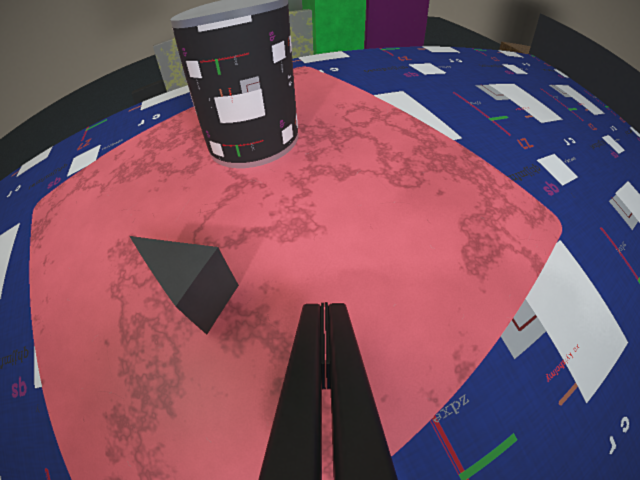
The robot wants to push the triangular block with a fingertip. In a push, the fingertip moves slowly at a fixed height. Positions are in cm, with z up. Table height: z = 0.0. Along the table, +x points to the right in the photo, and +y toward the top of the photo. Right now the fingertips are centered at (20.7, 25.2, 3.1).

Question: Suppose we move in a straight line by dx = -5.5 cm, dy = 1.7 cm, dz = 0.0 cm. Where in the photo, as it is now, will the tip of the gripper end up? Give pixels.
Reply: (193, 272)

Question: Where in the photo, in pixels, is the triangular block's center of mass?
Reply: (185, 280)

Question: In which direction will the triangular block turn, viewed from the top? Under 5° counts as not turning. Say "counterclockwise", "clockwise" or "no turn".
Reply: no turn

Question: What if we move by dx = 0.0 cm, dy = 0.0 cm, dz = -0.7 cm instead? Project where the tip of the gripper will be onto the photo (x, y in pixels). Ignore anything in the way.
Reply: (324, 320)

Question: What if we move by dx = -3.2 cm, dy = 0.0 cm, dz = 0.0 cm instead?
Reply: (241, 313)

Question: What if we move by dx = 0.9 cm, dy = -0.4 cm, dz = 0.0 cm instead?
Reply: (350, 323)
